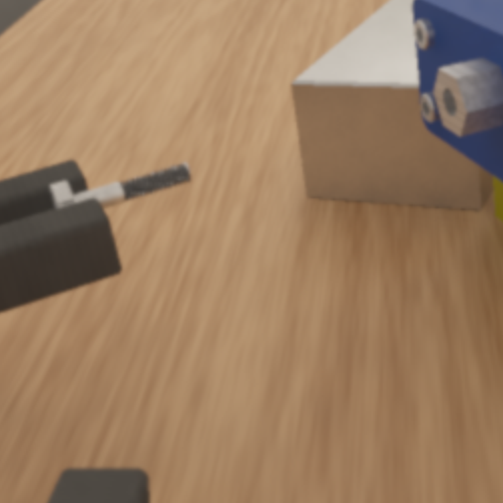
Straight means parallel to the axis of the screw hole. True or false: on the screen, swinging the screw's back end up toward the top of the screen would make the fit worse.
False
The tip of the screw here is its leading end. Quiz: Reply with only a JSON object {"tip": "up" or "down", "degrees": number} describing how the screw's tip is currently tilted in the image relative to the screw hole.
{"tip": "up", "degrees": 3}
